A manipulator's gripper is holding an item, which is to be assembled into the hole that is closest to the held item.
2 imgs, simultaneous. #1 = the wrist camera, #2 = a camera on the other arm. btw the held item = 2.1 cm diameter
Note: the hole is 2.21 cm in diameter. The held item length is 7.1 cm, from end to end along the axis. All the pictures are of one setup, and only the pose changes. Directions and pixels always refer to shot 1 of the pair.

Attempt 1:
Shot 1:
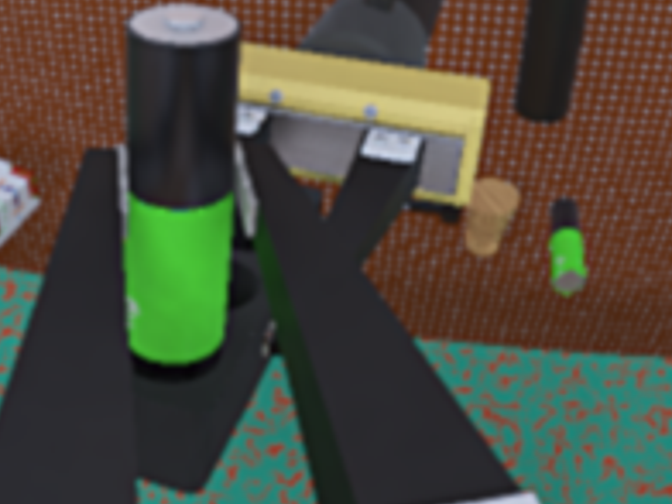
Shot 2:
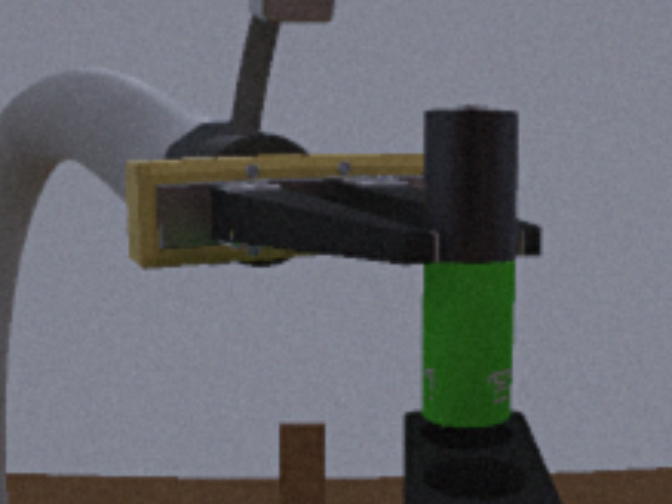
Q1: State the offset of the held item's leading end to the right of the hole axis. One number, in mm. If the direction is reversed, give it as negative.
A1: 0.3
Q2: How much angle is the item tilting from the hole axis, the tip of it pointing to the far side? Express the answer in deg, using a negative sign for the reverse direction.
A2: -0.1
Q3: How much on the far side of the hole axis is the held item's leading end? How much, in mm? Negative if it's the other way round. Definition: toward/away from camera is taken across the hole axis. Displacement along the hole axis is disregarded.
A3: 0.2
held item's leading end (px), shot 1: (173, 331)
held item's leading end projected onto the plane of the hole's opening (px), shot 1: (172, 348)
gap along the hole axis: 5.0 mm

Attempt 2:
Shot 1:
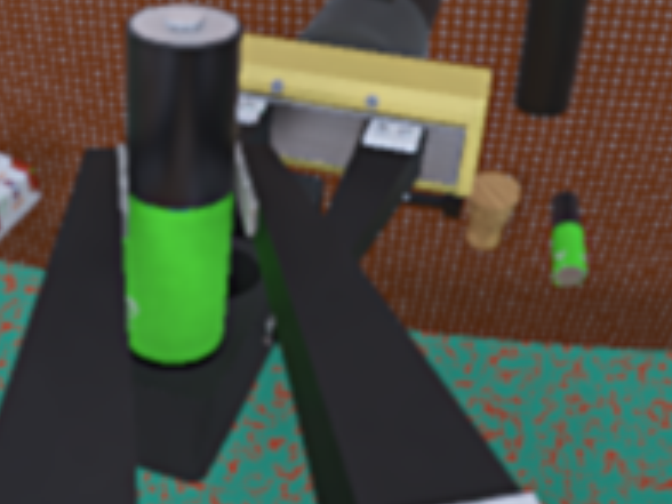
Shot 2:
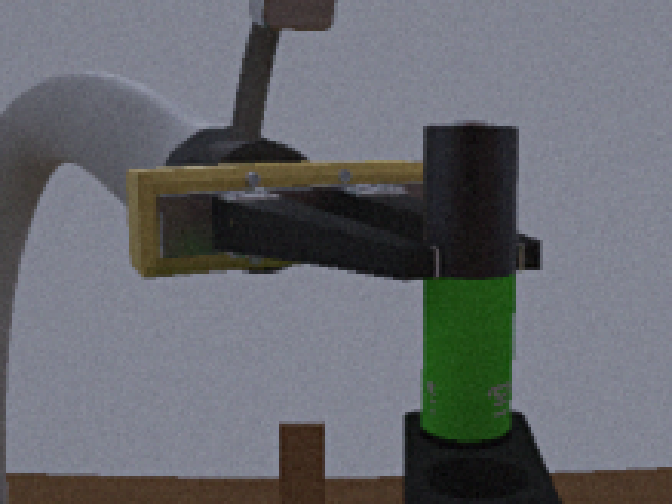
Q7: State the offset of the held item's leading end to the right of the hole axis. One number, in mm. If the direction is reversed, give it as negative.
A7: 0.0
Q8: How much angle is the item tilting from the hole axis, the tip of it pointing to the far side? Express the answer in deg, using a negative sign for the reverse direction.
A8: 0.0
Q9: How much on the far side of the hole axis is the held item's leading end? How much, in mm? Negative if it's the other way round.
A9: 0.0
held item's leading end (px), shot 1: (172, 330)
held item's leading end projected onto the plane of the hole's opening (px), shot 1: (172, 336)
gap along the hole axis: 1.6 mm

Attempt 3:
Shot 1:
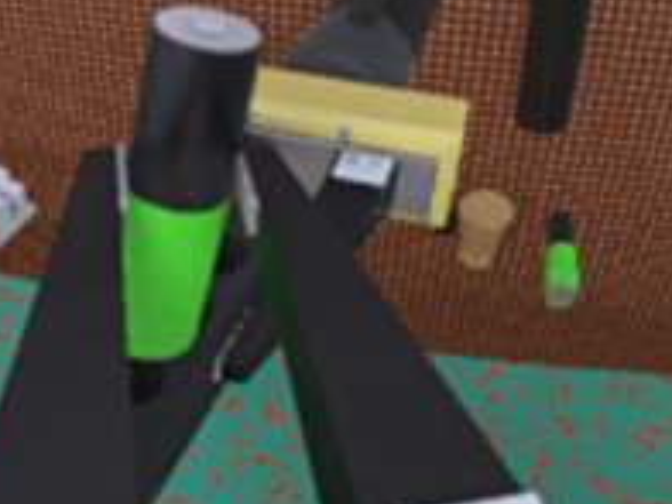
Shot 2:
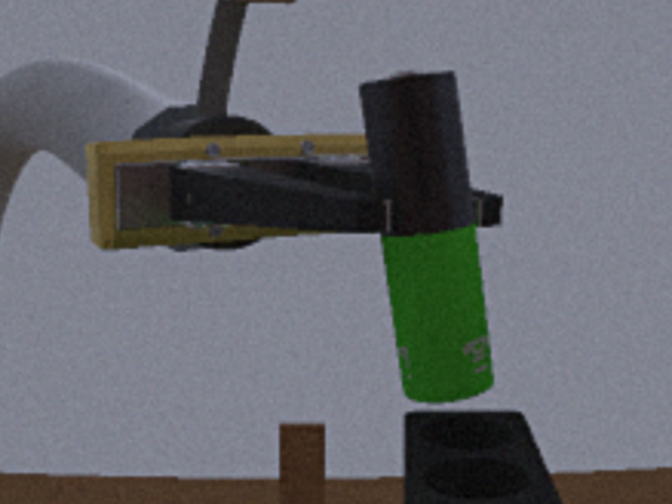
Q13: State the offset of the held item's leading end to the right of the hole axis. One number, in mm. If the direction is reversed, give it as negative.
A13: 5.8
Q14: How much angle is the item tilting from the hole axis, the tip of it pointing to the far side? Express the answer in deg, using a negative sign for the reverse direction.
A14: 1.6
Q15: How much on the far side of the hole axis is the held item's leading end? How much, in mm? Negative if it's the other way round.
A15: 1.7
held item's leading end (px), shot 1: (145, 326)
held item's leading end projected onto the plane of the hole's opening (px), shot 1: (144, 369)
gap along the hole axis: 12.5 mm

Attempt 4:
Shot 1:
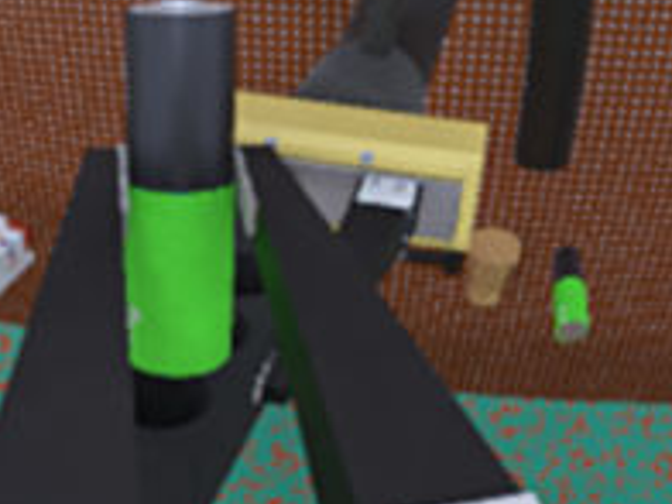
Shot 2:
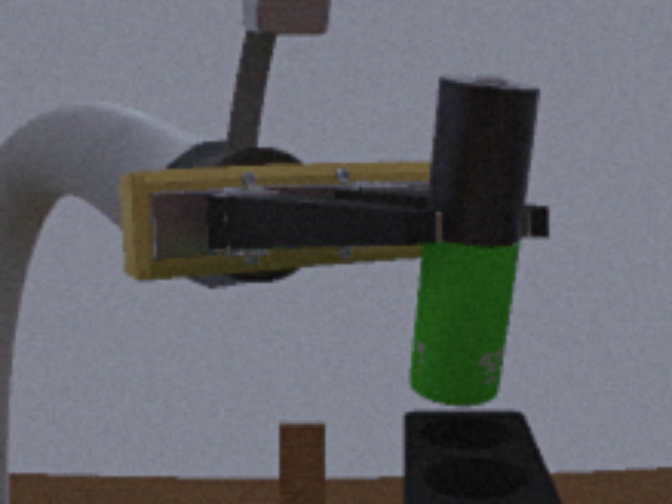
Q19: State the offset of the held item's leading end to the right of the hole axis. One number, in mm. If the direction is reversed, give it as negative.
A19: 3.3
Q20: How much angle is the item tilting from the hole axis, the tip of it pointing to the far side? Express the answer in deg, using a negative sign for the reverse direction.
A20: -10.9
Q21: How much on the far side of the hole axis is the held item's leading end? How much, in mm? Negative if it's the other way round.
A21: -0.4
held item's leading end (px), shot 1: (177, 352)
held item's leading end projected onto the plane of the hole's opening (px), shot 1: (174, 396)
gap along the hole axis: 11.9 mm
